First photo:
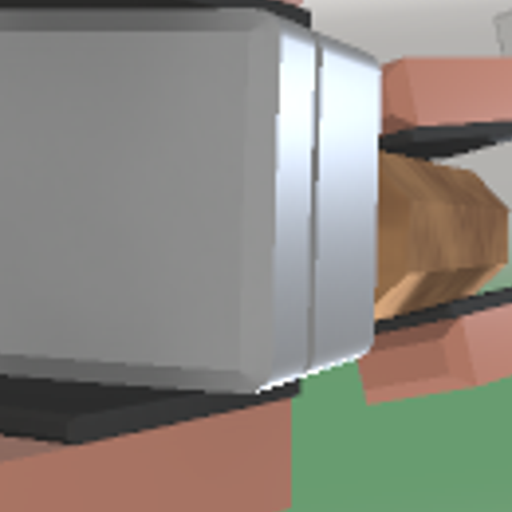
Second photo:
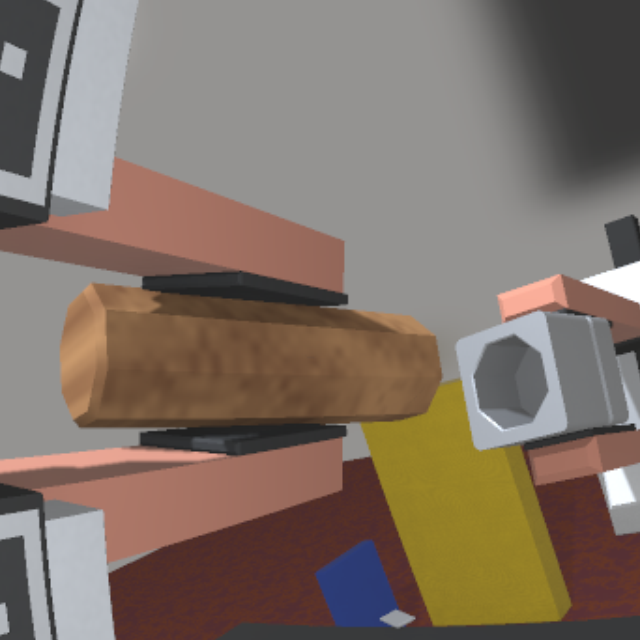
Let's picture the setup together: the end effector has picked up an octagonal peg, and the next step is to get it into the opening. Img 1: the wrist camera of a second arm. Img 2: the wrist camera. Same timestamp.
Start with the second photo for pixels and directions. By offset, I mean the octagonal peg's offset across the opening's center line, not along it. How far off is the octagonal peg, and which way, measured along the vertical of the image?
2.5 mm toward the top

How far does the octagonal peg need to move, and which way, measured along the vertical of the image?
2.5 mm toward the bottom

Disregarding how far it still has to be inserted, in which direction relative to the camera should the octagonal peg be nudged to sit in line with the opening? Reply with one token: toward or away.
toward
